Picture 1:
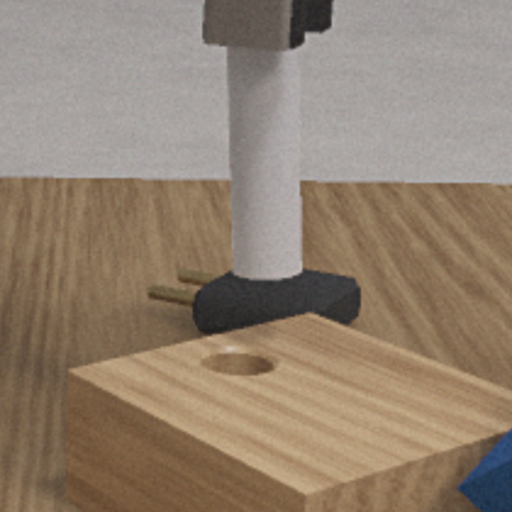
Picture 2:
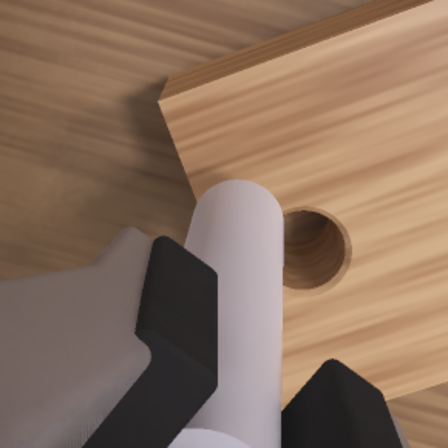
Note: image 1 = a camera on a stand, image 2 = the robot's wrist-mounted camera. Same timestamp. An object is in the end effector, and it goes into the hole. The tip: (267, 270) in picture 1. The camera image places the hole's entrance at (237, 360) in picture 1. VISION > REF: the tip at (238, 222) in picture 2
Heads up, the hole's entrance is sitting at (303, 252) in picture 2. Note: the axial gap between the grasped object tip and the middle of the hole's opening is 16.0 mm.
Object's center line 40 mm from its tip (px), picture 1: (262, 92)
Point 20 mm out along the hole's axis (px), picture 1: (241, 272)
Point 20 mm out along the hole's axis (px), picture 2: (312, 293)
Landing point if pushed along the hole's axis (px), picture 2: (237, 195)
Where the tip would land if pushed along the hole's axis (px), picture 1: (263, 338)
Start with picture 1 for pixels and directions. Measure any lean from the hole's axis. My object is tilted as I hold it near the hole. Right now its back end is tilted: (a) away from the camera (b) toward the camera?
a
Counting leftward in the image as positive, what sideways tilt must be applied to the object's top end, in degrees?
-4.2°
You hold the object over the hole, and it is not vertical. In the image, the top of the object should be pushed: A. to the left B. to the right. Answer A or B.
B
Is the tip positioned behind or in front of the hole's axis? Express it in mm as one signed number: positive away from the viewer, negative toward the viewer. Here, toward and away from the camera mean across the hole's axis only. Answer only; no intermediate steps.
16
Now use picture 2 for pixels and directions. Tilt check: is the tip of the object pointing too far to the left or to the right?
right
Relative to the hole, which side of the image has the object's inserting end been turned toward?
Right
